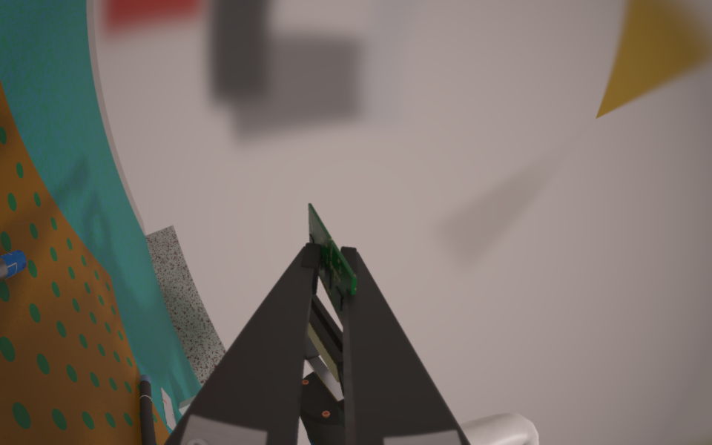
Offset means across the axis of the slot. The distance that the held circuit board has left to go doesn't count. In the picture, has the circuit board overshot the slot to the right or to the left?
It has overshot to the right.
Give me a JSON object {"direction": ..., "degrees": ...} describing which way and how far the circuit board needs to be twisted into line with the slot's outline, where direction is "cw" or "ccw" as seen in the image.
{"direction": "ccw", "degrees": 9}
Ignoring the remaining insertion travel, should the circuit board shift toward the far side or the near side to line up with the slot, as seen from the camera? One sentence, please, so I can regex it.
It should shift toward the far side.
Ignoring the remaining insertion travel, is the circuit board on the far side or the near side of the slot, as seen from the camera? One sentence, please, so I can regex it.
It is on the near side.
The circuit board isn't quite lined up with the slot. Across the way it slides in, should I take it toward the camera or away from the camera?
away
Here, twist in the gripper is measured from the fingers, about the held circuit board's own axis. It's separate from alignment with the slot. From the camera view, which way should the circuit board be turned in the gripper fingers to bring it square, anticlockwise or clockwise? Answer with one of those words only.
clockwise
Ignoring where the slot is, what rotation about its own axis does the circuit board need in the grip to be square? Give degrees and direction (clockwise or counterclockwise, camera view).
20° clockwise
